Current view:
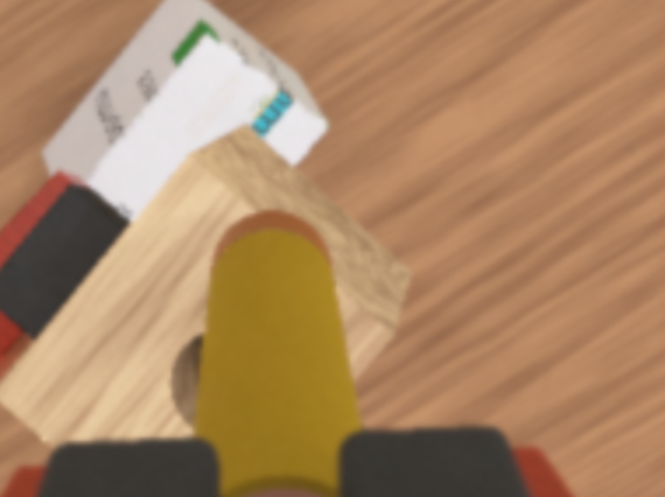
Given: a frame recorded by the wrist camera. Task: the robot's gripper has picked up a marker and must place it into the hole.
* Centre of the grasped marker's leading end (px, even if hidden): (271, 269)
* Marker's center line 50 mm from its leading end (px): (276, 402)
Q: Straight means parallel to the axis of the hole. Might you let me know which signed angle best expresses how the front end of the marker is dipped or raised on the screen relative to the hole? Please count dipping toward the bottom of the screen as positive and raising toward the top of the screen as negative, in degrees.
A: -4°
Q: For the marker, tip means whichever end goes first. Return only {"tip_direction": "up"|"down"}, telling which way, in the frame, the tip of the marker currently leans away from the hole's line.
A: {"tip_direction": "up"}
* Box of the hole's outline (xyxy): [170, 327, 285, 442]
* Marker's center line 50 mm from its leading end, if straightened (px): (201, 358)
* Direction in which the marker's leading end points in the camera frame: [-0.01, -0.39, 0.92]
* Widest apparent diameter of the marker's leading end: 103 px
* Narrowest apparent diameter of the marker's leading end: 101 px
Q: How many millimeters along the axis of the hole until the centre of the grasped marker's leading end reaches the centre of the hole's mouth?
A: Unclear when looking along the axis: probably 0 to 22 mm. A side view would settle it.
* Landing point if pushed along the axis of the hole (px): (280, 257)
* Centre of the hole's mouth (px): (227, 385)
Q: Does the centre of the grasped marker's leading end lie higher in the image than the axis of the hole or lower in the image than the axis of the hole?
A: Higher
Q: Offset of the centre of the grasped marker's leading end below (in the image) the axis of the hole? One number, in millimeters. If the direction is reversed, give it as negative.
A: -15
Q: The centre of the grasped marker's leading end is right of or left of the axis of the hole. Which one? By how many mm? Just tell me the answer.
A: Right, 6 mm
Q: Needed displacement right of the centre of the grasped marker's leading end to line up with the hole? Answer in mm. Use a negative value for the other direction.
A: -6
